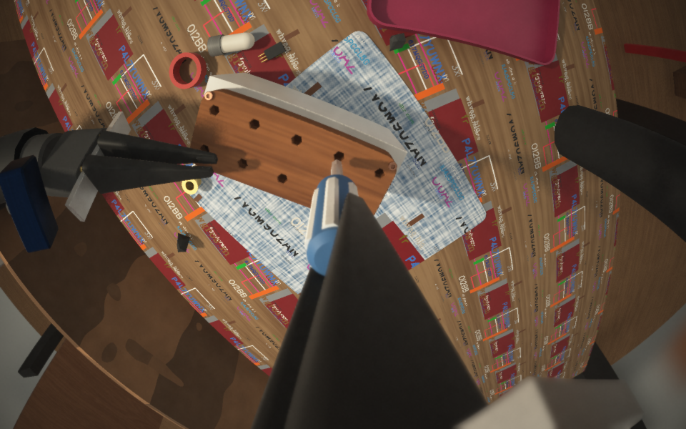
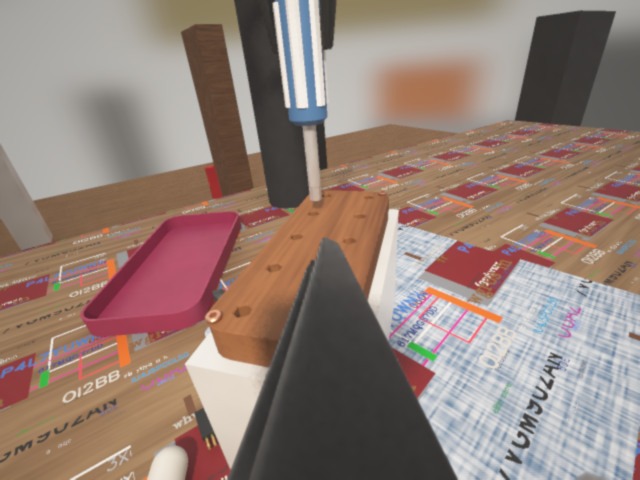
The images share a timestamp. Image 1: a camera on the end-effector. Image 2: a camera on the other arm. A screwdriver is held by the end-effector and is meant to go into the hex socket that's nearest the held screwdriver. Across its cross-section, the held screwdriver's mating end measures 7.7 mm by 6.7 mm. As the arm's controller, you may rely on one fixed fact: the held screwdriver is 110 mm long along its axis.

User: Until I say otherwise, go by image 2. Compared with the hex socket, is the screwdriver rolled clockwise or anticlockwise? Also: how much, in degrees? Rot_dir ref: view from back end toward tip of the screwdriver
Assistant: 3° clockwise

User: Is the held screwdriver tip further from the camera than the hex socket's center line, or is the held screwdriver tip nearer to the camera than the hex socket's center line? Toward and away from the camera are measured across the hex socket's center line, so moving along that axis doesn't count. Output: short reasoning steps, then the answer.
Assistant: Image 2: tip at [316, 199], hex socket at [313, 213]
Image 1: tip at [336, 164], hex socket at [339, 156]
Let g be the gap along the axis, d the offset away from image 2's camera, and s the offset to the right in image 2
s ≈ 2.5 mm
In image 2 it looks 8.7 mm out along the axis: 0.91 g + 0.41 d = 8.7
In image 1 it looks -1.8 mm across the axis (right is positive): 1.0 d - 0.08 s = -1.8
Solving: g = 10.3 mm, d = -1.6 mm
Final answer: nearer

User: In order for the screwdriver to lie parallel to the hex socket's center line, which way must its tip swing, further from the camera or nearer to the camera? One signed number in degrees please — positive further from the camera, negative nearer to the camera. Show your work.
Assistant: If it were straight, the screwdriver would be seen about 68° from end-on
It's seen about 68° from end-on
Its back end leans 68 - 68 = 0°
Final answer: 0
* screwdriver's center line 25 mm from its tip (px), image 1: [336, 177]
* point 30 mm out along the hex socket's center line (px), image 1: [339, 170]
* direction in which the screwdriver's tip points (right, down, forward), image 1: [-0.02, -0.47, 0.88]
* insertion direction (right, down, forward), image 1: [-0.02, -0.47, 0.88]
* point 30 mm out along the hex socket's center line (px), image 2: [309, 169]
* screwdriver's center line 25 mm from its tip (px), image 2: [312, 162]
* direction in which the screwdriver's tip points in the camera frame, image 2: [0.07, 0.87, 0.50]
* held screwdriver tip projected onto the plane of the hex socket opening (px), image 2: [317, 213]
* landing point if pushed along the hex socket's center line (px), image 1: [336, 160]
